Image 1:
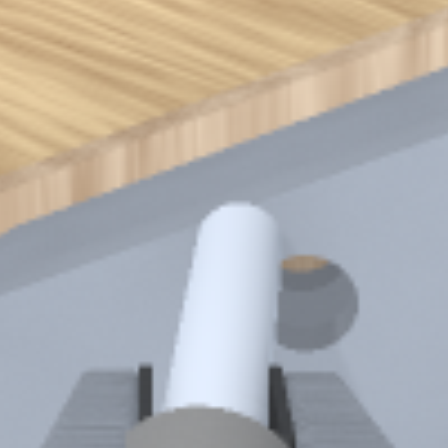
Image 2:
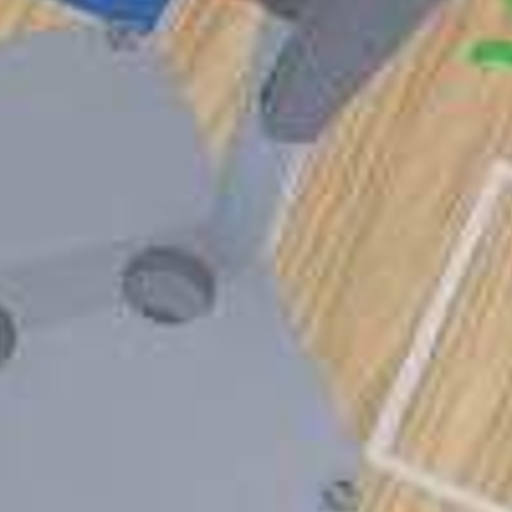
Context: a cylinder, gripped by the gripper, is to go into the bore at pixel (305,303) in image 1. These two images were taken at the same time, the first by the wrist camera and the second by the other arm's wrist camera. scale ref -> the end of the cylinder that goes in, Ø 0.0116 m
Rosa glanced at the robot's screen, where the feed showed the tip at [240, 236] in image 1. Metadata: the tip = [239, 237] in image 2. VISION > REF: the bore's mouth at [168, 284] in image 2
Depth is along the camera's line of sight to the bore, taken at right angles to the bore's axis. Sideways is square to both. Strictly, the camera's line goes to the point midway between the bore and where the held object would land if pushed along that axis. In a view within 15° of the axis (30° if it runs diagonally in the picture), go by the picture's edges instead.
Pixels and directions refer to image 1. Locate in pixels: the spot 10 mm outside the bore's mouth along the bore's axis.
[307, 338]
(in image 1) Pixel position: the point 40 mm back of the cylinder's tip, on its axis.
[218, 395]
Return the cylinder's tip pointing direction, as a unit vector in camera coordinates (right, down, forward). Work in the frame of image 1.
[0.10, -0.32, 0.94]
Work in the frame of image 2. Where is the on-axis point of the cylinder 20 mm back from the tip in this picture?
[262, 157]
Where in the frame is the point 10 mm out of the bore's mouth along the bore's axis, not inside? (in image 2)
[179, 249]
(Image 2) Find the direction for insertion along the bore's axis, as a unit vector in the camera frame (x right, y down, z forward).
[-0.04, 0.50, 0.86]
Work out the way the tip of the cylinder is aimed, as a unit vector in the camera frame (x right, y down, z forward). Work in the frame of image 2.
[-0.02, 0.55, 0.84]
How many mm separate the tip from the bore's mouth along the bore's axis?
1.9 mm
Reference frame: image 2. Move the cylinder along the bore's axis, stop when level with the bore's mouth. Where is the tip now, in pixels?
[237, 243]
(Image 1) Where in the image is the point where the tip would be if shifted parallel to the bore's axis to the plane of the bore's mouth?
[240, 231]
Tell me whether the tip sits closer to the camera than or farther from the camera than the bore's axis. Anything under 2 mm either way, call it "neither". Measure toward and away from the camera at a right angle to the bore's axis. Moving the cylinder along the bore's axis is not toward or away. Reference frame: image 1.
closer
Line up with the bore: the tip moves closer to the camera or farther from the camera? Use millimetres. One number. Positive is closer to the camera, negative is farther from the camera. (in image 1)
-11.3
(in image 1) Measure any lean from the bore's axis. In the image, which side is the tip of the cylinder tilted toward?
Right
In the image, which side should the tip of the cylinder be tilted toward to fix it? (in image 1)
Left
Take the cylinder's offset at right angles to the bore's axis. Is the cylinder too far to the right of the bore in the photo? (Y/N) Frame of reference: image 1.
N
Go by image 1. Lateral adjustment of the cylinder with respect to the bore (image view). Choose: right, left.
Right
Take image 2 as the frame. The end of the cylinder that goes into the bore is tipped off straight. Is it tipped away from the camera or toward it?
toward
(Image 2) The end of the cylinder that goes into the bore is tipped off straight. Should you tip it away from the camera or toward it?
away
